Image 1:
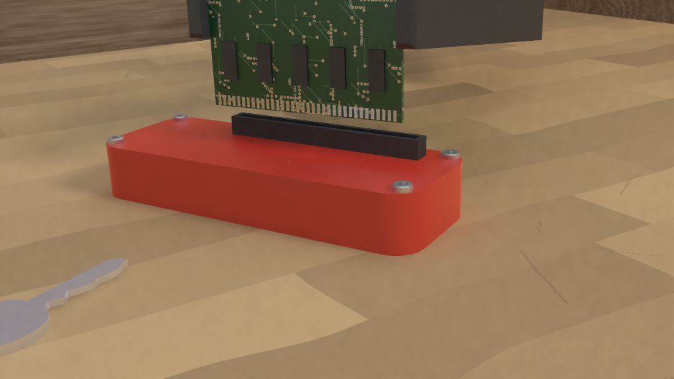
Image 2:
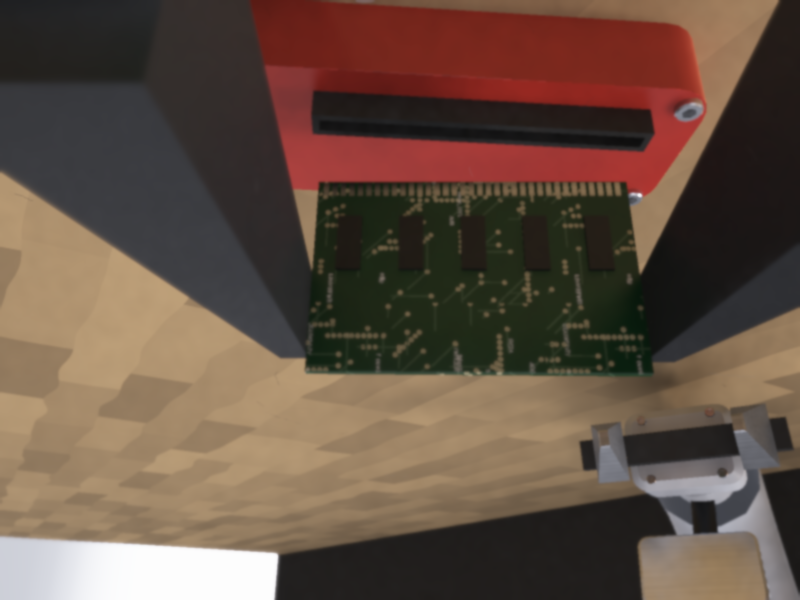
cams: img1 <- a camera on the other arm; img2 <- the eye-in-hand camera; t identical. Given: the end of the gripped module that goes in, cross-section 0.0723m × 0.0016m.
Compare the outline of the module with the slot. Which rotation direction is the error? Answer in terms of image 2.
Counterclockwise
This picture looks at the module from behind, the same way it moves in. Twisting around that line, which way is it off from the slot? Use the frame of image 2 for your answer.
Counterclockwise.
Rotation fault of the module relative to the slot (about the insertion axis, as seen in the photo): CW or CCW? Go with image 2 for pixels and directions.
CCW
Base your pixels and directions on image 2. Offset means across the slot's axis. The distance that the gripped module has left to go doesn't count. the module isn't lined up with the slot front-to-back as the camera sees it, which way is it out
back, away from the camera
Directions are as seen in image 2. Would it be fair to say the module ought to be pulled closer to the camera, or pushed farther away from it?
pulled
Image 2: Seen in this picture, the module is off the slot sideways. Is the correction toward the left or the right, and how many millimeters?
Toward the right, 2.9 mm
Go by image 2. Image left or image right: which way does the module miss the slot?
Image left
